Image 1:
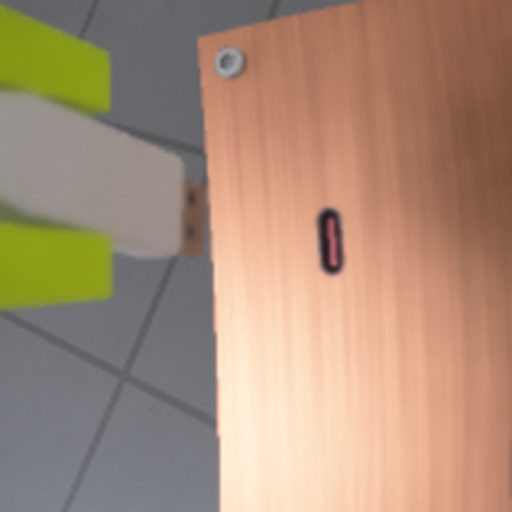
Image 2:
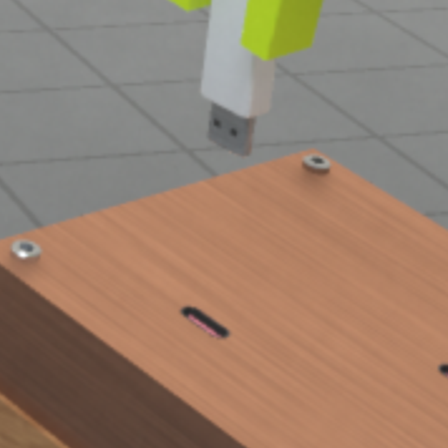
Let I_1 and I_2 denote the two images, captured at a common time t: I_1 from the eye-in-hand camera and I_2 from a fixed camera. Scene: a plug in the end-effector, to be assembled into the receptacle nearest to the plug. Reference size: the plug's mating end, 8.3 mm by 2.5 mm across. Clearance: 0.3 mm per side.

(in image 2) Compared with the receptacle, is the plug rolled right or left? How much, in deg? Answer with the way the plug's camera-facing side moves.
left, 3°
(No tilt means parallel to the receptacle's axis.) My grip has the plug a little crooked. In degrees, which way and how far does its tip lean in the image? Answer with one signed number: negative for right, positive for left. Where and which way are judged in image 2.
-5°
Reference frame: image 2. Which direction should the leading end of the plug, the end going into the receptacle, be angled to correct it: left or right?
left
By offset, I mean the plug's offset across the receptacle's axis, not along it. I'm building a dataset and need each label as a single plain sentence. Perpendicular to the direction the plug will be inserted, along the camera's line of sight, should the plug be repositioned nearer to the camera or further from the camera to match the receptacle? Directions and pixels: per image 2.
It should be repositioned further from the camera.
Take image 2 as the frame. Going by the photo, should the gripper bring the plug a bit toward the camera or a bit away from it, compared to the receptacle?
A bit away from the camera, 3.0 mm.
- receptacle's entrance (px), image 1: [330, 241]
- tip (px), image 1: [196, 221]
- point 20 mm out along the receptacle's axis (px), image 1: [273, 228]
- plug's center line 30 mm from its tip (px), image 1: [11, 156]
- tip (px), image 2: [228, 146]
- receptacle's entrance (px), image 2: [204, 322]
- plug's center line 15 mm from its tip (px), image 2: [240, 53]
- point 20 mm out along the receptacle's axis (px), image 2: [230, 211]
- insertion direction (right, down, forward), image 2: [-0.16, 0.90, 0.40]
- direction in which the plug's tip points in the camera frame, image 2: [-0.08, 0.93, 0.35]
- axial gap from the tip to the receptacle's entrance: 32.0 mm
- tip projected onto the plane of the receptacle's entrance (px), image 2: [187, 328]
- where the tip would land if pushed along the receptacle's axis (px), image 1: [304, 243]
